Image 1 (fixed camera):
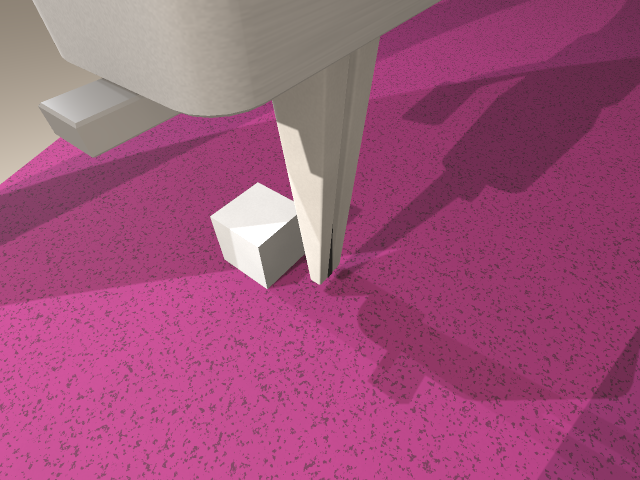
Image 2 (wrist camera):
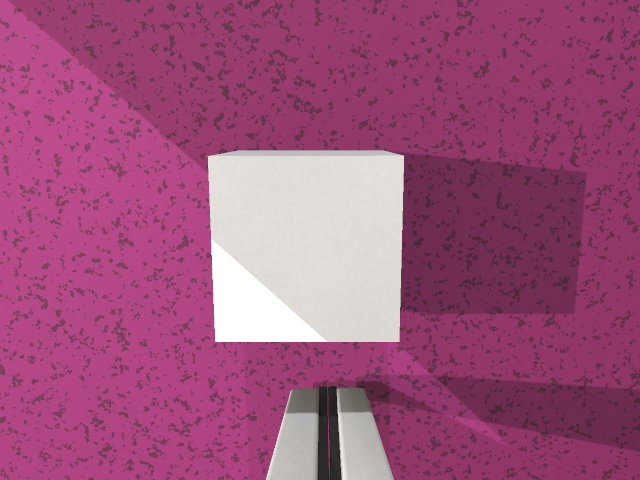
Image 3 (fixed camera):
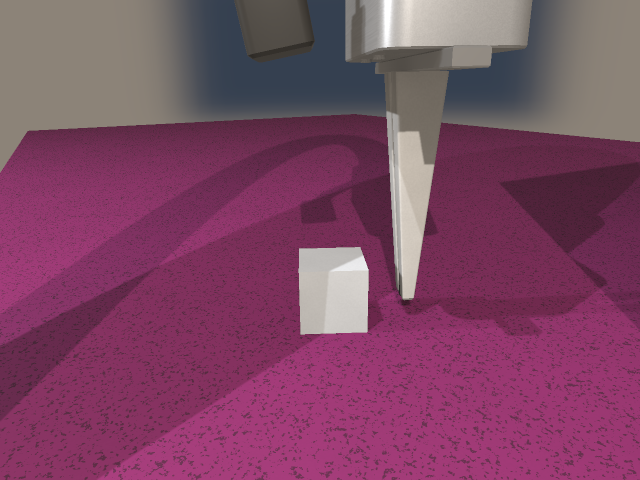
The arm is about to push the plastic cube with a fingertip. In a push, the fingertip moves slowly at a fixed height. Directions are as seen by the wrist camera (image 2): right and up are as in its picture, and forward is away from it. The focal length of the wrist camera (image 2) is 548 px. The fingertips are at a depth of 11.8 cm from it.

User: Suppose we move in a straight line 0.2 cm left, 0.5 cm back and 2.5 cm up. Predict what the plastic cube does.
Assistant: It slides along with almost no turn.
